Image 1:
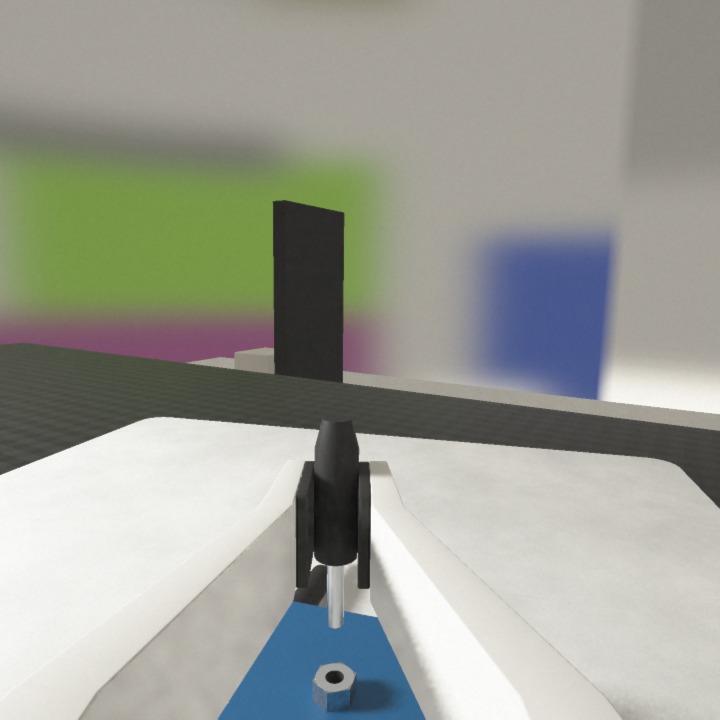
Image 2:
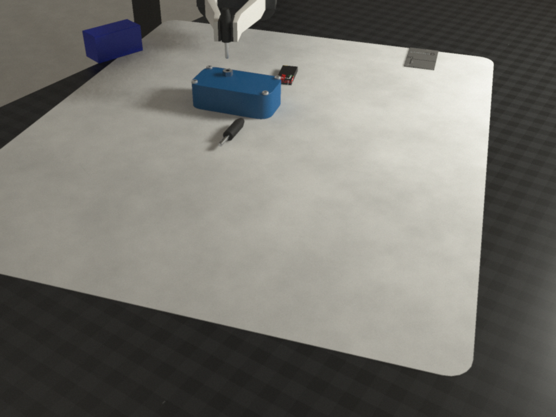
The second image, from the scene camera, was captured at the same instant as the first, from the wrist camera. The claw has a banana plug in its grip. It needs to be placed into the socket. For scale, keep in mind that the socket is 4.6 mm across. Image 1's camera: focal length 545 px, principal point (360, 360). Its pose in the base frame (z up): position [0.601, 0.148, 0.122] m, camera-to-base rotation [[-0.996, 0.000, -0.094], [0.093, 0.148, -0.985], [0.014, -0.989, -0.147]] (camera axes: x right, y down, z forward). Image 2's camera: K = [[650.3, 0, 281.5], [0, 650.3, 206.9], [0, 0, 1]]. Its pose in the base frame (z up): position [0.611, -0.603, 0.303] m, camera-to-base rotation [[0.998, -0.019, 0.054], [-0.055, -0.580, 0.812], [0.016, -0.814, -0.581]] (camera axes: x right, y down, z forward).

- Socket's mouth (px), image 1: (334, 677)
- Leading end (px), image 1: (335, 625)
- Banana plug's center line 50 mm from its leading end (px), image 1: (337, 422)
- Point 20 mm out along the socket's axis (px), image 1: (335, 600)
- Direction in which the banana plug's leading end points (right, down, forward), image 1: [-0.01, 0.99, 0.15]
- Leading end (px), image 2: (227, 58)
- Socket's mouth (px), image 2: (227, 70)
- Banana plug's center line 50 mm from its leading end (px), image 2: (225, 9)
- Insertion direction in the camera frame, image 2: [-0.02, 0.81, 0.58]
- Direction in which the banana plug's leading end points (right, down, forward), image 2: [-0.01, 0.82, 0.58]
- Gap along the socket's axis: 13.6 mm
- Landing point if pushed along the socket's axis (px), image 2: (227, 70)
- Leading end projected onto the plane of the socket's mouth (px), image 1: (334, 676)

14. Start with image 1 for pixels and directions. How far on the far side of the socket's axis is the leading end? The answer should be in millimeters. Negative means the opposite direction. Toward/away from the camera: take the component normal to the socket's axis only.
0.1
